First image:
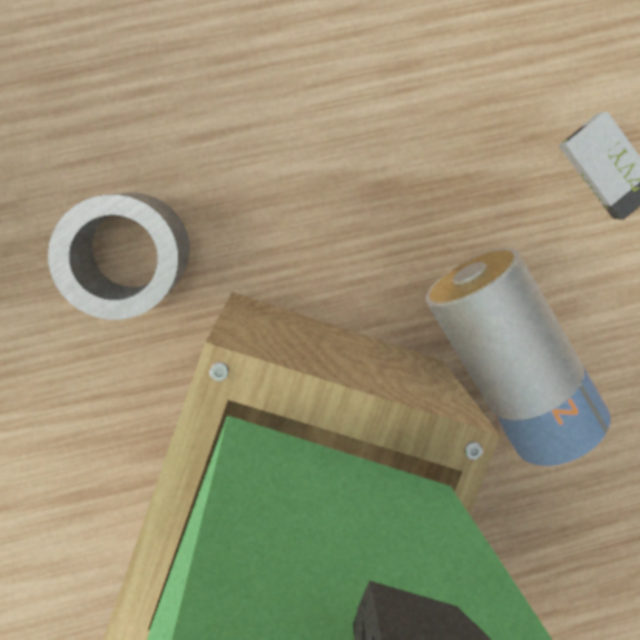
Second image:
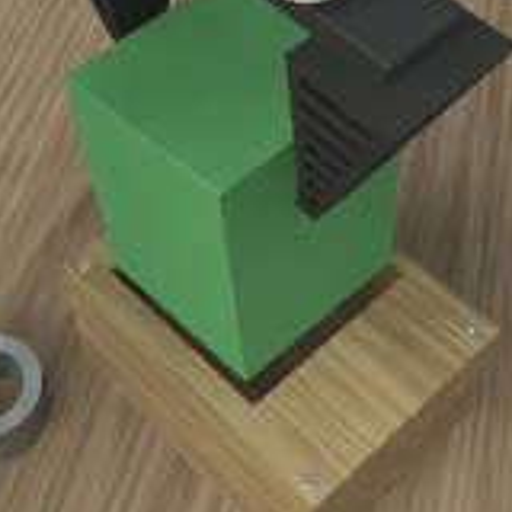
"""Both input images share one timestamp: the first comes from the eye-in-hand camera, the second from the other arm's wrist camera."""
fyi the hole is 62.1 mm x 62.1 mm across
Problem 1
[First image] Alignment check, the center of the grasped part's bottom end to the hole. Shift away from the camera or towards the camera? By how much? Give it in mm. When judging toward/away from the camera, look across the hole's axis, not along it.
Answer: 0.6 mm away

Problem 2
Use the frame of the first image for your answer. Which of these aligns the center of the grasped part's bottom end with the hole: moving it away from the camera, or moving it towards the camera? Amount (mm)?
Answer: 0.6 mm away

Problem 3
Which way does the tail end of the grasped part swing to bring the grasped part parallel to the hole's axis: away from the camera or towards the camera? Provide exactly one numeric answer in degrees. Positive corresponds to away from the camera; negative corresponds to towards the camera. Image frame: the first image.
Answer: 6

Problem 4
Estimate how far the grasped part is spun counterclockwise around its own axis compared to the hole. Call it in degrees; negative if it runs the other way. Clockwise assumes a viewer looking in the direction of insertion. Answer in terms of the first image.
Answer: -1

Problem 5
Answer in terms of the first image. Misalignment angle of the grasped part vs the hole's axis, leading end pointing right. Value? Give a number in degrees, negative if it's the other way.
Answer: -2

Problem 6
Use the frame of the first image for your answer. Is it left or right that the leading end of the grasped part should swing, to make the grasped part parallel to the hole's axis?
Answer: right
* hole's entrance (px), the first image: [306, 549]
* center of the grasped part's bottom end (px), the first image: [301, 566]
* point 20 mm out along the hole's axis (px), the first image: [308, 613]
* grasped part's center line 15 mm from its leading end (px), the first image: [304, 610]
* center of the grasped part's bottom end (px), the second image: [251, 263]
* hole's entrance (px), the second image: [255, 272]
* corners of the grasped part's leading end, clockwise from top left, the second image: [115, 265], [255, 163], [392, 260], [246, 382]
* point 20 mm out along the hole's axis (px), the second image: [255, 233]
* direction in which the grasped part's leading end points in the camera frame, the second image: [0.11, 0.65, 0.75]
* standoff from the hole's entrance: 6.6 mm
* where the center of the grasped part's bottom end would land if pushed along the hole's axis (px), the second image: [251, 275]
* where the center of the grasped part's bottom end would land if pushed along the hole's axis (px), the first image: [300, 548]

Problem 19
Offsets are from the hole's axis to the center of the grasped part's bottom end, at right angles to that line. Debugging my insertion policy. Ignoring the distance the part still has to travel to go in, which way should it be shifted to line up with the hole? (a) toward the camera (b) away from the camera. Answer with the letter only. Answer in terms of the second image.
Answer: b

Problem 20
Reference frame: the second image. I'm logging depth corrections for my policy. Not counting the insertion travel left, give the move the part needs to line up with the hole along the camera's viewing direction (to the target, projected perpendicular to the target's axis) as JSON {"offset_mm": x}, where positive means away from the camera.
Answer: {"offset_mm": 1.1}

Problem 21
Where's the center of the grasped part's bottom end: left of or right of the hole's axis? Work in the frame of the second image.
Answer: left
